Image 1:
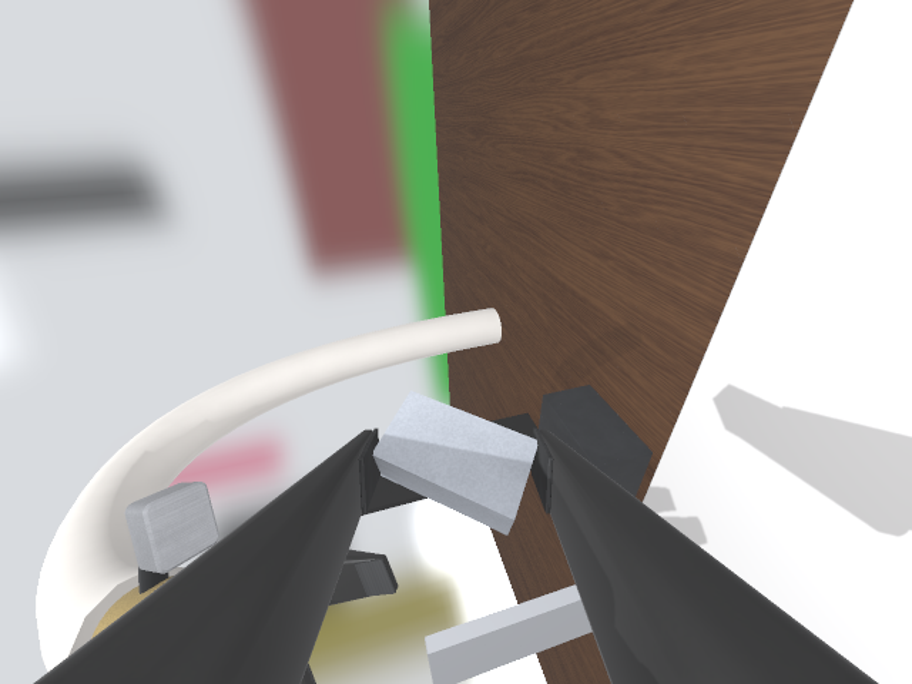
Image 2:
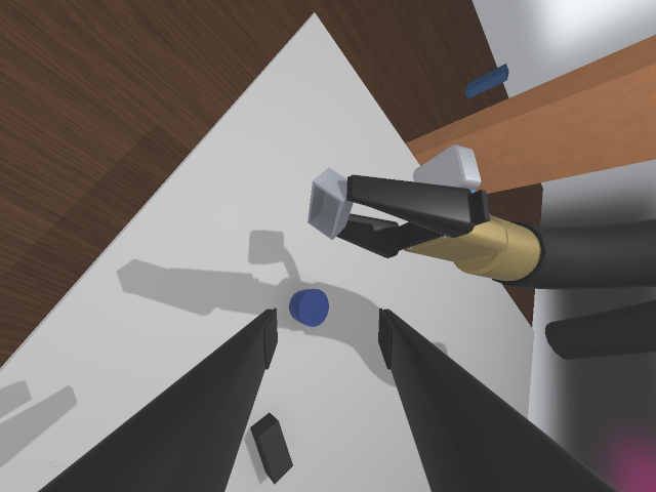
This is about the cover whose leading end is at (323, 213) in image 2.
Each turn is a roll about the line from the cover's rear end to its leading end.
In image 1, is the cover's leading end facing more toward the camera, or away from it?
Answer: away
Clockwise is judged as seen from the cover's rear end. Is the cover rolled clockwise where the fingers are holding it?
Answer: yes
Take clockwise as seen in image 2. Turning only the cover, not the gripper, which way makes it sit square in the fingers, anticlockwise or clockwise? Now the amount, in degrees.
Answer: 24° clockwise
